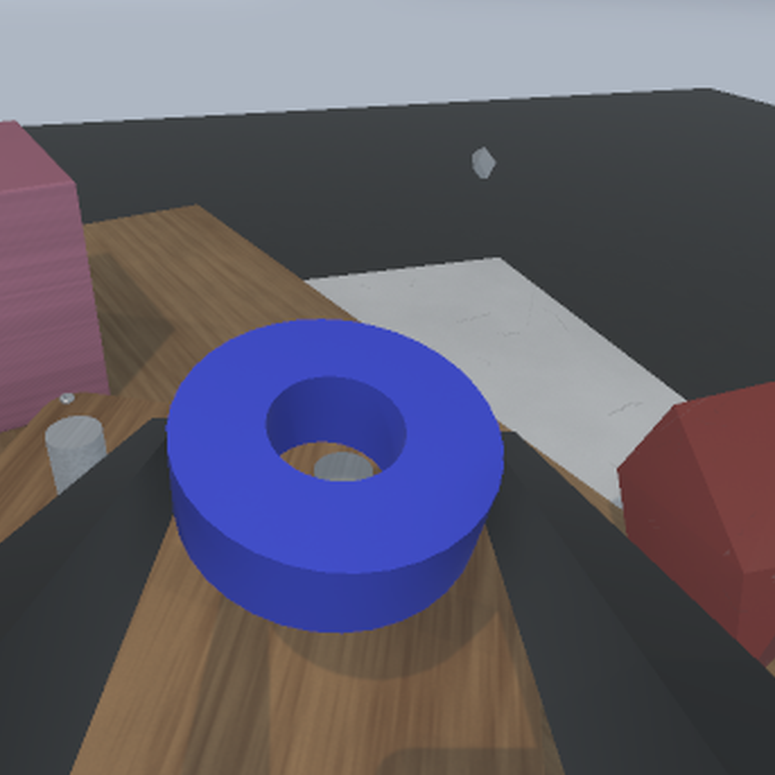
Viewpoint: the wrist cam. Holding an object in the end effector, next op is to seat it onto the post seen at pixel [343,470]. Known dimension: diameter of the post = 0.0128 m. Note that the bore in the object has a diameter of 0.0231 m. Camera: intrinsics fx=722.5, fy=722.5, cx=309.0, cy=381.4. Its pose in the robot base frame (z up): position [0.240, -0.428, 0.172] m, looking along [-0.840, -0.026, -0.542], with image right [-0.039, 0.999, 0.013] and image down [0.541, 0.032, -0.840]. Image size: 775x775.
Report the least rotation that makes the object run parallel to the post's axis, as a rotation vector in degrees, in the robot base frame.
[4, -11, 0]

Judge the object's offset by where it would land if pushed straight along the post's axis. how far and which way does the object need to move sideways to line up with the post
3.1 mm right

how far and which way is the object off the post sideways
3.1 mm left

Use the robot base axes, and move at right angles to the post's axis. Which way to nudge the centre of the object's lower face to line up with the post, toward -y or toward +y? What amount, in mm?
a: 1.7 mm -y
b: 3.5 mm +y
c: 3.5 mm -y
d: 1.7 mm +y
b

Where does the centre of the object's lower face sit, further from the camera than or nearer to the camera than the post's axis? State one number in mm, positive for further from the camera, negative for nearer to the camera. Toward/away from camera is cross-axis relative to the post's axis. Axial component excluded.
-22.6

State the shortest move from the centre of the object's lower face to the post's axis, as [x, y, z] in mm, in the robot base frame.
[-22.5, 3.5, 0.0]

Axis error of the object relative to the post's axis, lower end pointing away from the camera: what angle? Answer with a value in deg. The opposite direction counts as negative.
+11

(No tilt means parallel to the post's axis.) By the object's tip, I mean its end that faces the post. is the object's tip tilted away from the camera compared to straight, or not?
yes

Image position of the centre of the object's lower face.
(326, 490)

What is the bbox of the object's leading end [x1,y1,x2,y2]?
[173, 384, 478, 633]

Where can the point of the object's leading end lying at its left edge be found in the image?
(175, 476)

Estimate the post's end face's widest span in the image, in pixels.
59 px

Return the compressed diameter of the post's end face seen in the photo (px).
38 px

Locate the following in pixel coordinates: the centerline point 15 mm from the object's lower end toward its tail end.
(334, 434)

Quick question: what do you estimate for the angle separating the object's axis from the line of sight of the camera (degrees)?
38 degrees

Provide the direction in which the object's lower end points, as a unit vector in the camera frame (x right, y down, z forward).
[-0.07, 0.72, 0.69]

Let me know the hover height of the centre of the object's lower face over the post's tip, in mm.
13.9 mm

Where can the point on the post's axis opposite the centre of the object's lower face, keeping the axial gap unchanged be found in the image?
(346, 418)

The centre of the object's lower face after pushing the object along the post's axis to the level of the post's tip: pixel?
(325, 546)
